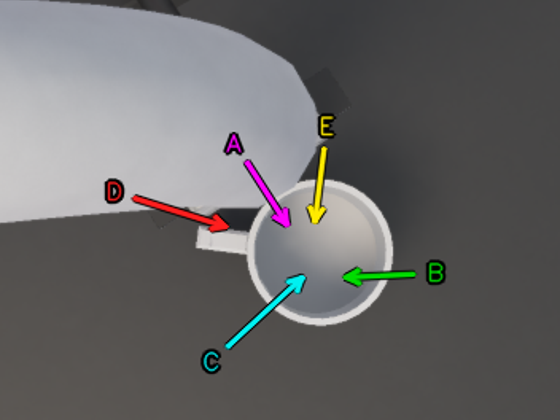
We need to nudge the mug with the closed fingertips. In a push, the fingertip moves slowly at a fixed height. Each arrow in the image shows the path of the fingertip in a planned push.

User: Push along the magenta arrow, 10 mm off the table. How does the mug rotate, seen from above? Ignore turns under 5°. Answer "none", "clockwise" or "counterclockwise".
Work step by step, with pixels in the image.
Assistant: The push goes from [247, 162] to [286, 224].
In the image, it goes mostly down.
The center of mass is at [306, 251].
The push's line passes through the center of mass.
Pushing down, through the center of mass, slides it with almost no turn.
Answer: none
